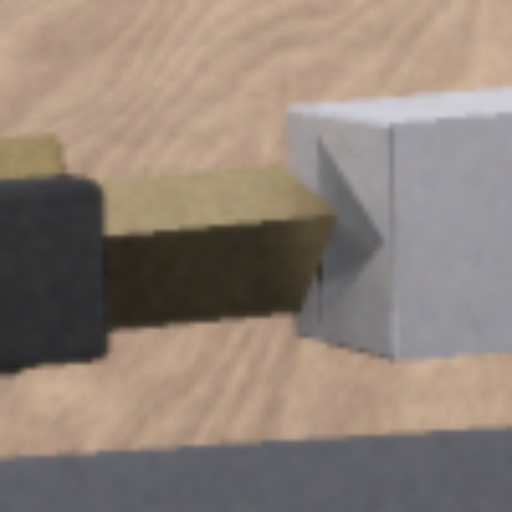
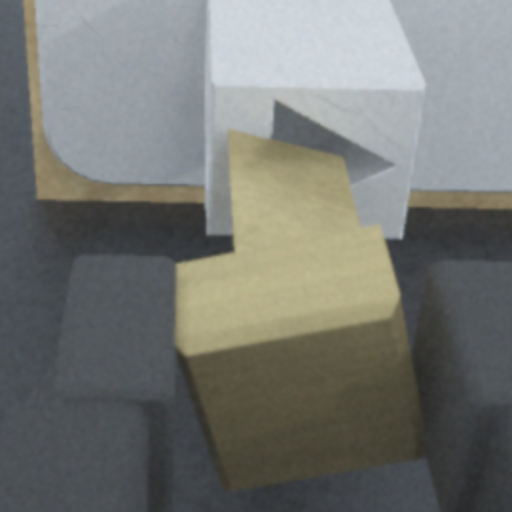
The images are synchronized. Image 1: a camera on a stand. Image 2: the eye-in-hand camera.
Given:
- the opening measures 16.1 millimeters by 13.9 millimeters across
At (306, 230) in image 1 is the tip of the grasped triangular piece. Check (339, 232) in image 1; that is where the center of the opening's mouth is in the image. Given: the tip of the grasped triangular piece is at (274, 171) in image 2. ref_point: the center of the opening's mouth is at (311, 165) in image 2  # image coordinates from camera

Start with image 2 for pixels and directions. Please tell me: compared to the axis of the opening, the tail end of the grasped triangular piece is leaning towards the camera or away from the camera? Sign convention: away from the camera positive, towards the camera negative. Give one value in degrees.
0

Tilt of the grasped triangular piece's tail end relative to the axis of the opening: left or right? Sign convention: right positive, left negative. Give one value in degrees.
0

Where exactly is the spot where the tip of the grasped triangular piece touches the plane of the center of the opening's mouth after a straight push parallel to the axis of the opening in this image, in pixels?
(273, 165)

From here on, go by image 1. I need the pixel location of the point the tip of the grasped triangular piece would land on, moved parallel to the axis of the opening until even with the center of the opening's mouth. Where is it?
(320, 229)

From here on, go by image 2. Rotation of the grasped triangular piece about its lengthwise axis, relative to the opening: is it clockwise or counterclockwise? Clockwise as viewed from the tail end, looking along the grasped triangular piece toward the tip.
Counterclockwise

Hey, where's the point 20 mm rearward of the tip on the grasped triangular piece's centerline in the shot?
(290, 288)

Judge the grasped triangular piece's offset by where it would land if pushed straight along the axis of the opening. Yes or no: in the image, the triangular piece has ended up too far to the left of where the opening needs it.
Yes

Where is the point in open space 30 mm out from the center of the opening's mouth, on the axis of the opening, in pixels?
(346, 353)

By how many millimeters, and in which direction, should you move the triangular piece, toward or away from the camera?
0.8 mm away from the camera

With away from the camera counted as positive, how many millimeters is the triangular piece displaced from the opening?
-0.8 mm

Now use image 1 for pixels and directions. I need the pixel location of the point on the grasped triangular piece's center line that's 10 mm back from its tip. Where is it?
(196, 241)

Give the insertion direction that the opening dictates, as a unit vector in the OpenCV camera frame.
[0.98, -0.10, 0.18]

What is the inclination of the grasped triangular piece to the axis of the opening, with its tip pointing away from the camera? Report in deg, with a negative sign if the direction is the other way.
0
